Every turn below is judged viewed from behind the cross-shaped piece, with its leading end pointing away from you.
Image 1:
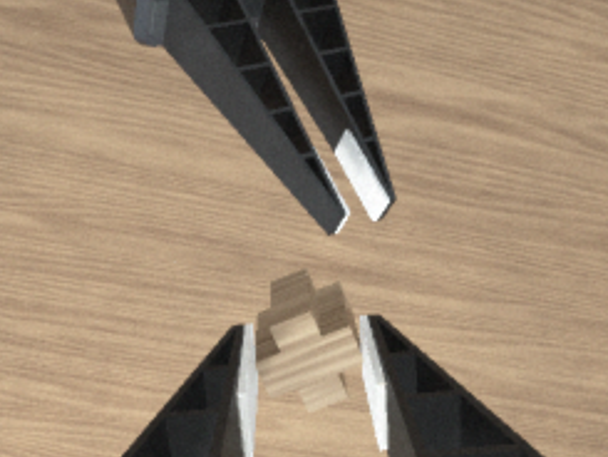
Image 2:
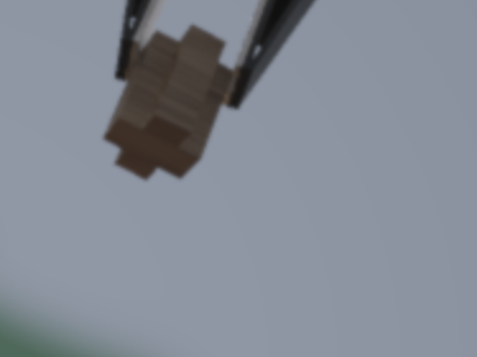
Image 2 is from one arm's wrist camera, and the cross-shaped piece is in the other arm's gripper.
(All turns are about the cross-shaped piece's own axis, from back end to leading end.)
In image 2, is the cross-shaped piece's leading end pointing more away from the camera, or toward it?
toward

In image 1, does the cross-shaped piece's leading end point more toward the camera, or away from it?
away

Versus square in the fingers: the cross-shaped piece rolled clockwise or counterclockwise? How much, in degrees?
18 deg counterclockwise
